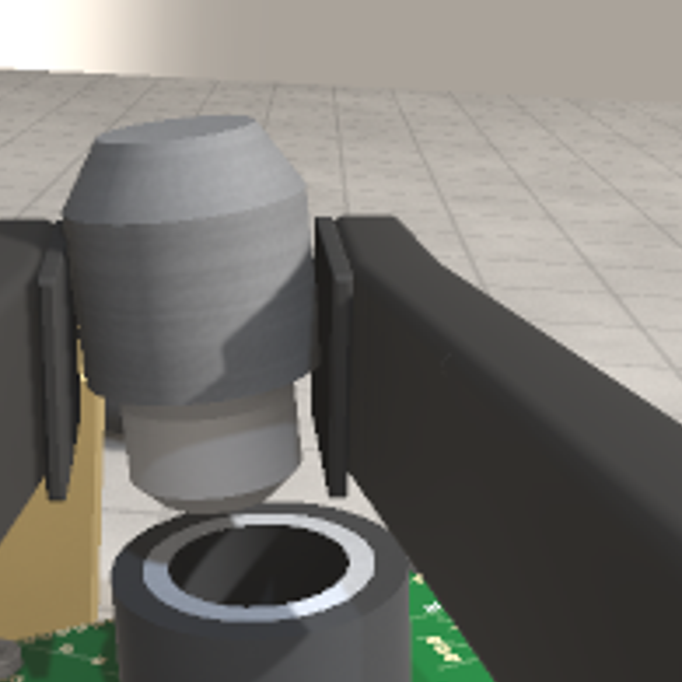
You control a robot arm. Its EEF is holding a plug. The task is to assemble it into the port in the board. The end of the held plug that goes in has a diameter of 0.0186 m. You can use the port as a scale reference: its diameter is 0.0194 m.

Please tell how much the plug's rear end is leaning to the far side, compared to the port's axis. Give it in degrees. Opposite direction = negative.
2.2

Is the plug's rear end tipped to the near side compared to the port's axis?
No

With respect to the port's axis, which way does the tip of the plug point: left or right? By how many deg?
2.8 degrees right

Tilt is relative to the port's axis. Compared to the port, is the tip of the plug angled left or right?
Right.

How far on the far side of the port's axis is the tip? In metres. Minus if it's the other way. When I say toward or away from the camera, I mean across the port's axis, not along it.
0.0032

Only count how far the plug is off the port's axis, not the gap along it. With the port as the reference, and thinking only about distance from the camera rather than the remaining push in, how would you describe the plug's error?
Further from the camera than the target

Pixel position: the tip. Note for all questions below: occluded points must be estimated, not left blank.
(218, 489)

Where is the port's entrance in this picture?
(258, 563)

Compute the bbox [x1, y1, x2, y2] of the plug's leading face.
[158, 467, 278, 513]

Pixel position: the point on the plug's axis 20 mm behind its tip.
(197, 311)

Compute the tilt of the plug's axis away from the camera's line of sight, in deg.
68.2

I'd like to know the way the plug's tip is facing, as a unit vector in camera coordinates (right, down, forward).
[0.12, 0.96, 0.25]

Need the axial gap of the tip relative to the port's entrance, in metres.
0.0075

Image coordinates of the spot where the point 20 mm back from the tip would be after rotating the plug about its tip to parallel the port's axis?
(206, 312)

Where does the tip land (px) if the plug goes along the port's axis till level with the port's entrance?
(222, 552)

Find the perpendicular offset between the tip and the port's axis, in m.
0.0049
